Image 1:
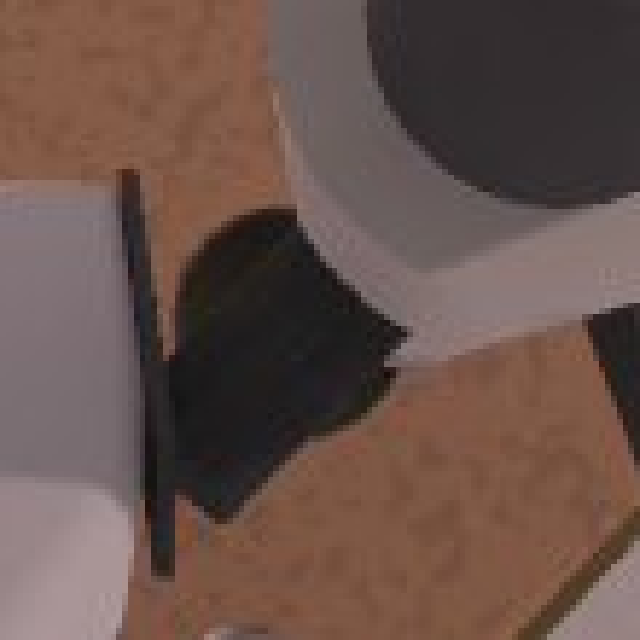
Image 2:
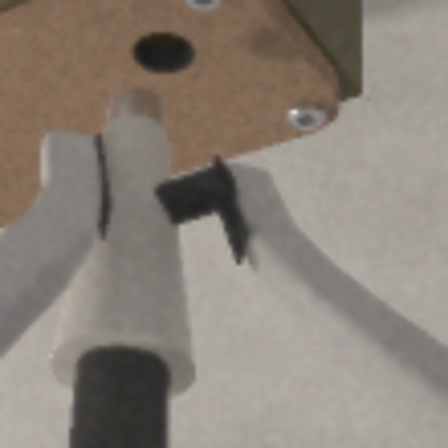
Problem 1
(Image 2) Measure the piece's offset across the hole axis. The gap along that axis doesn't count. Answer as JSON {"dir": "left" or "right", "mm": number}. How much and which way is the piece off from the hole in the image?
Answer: {"dir": "left", "mm": 3.2}
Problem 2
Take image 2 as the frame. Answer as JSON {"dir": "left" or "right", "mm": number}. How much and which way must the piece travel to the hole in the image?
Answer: {"dir": "right", "mm": 3.2}
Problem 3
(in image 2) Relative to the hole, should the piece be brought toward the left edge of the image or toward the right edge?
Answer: It should be brought toward the right edge.
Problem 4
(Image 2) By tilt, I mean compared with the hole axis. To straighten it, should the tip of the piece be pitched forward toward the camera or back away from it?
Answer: The tip should be pitched forward toward the camera.
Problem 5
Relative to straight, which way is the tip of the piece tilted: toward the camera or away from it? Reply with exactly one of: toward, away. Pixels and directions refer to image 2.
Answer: away
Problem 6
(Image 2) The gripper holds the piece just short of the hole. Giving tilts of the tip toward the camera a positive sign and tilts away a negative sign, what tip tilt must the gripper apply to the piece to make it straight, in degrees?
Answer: +2°
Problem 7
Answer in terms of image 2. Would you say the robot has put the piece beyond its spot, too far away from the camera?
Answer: No
